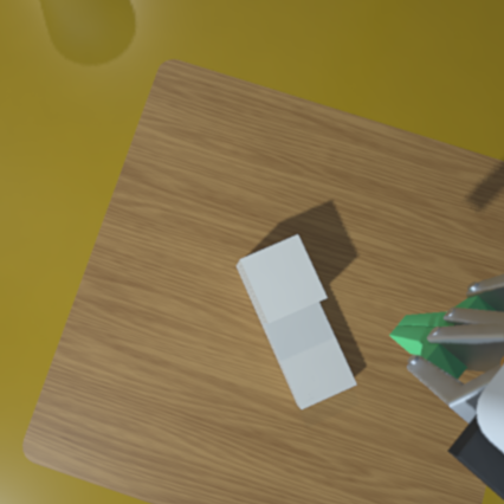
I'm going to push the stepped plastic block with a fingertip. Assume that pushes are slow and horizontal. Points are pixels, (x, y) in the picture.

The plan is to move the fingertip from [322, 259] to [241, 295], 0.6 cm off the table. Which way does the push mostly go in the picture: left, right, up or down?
left

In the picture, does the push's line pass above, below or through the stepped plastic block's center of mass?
Above it

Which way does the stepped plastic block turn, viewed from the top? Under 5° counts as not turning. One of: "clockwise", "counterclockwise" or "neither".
counterclockwise
